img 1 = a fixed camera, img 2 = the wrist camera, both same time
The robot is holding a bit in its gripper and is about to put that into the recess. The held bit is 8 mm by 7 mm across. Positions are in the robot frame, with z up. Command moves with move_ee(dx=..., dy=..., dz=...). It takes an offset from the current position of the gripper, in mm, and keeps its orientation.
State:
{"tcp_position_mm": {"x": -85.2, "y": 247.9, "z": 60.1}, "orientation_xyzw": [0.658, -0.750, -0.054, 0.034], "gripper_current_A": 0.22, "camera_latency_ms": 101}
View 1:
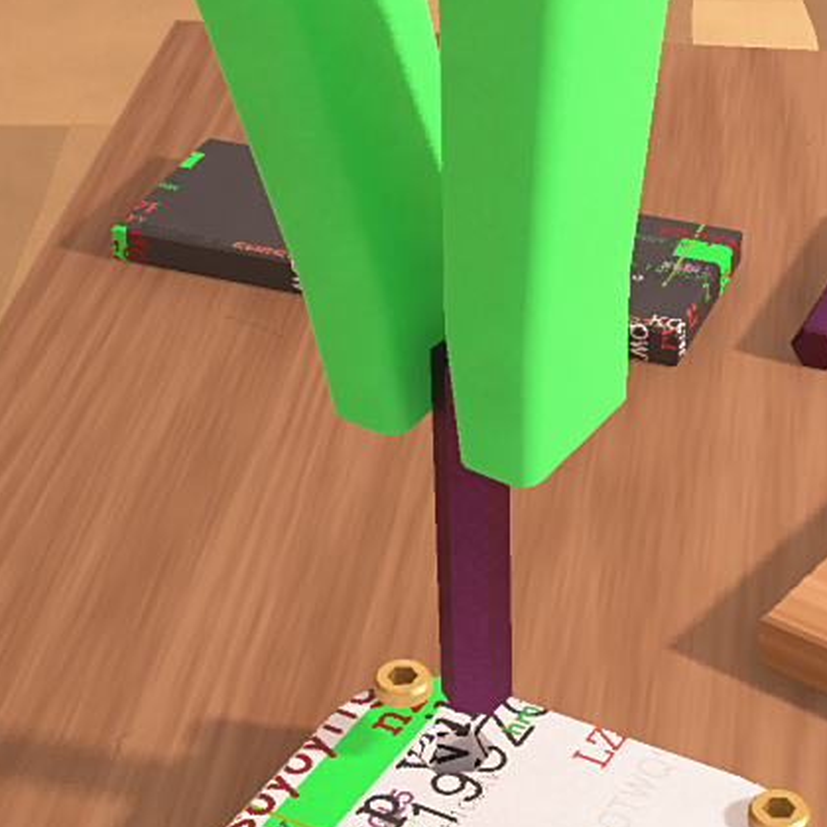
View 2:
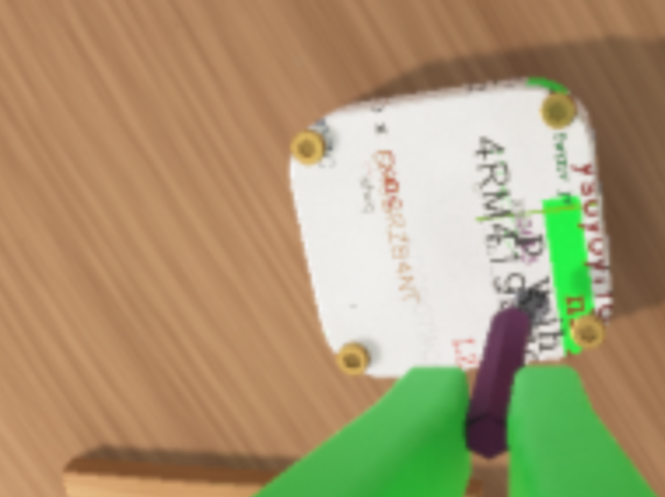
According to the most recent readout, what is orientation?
[0.658, -0.750, -0.054, 0.034]
